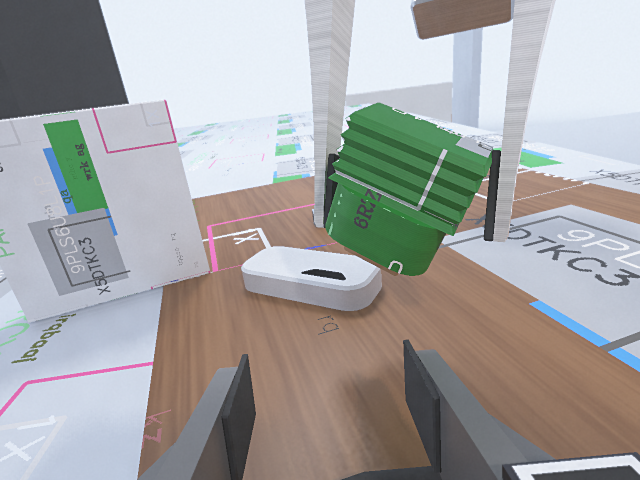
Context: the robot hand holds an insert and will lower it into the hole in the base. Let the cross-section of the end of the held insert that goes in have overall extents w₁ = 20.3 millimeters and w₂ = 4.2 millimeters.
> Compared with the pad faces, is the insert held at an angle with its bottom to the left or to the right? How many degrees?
24 deg left
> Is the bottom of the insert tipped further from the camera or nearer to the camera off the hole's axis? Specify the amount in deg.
12 deg further
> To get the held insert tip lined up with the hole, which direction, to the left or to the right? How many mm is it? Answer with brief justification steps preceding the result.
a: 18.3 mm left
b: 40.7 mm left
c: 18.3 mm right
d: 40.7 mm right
Bottom at [371, 260], hole at [324, 273]
Gap along the axis ≈ 20.0 mm
Pushed straight in, it lands at [374, 309]
Its miss has a component of 45.7 px to the right
Scale that way ≈ 2.5 px/mm
Offset = 45.7 / 2.5 = 18.3 mm
Final answer: a
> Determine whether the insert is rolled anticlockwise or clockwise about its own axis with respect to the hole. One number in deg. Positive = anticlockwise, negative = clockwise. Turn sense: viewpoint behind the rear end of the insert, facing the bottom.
1
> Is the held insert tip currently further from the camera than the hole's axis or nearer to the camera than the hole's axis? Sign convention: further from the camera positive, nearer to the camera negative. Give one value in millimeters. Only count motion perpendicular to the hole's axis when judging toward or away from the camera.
-31.2
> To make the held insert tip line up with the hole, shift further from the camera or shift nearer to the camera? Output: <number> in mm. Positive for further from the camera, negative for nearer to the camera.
31.2
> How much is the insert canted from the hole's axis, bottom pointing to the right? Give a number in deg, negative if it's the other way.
-20
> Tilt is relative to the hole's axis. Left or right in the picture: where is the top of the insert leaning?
Right
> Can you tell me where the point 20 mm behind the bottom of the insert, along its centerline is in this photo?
[391, 211]
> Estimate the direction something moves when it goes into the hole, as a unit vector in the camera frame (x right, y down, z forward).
[0.11, 0.91, 0.39]
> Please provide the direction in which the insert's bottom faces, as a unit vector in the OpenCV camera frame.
[-0.24, 0.79, 0.56]
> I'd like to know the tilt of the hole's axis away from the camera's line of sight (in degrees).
62
